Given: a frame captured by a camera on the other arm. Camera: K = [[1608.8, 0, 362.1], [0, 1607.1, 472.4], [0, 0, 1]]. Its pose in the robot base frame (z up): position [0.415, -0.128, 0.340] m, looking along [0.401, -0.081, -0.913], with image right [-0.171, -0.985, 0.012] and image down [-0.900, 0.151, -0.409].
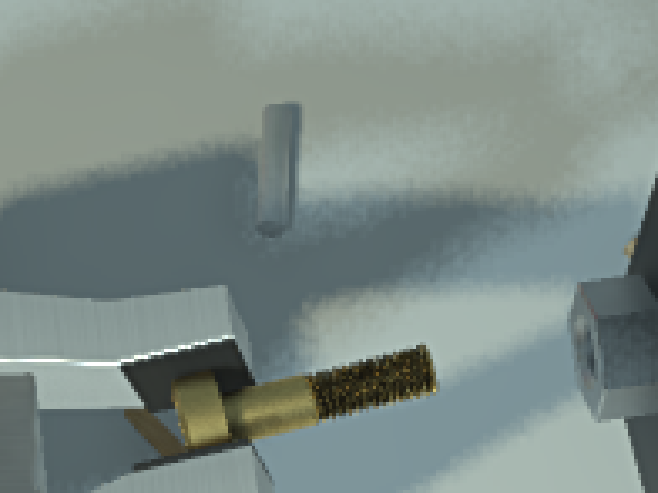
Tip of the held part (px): (430, 369)
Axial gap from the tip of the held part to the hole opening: 22.8 mm
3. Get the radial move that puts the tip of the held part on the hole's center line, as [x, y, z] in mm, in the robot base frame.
[-1.6, 0.0, 0.9]
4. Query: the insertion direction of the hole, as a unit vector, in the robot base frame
[0.00, -1.00, 0.00]
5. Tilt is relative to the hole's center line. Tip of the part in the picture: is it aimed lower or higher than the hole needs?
higher
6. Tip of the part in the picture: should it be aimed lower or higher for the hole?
lower
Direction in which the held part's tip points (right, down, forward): [0.96, -0.25, 0.11]
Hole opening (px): (585, 353)
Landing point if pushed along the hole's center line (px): (582, 346)
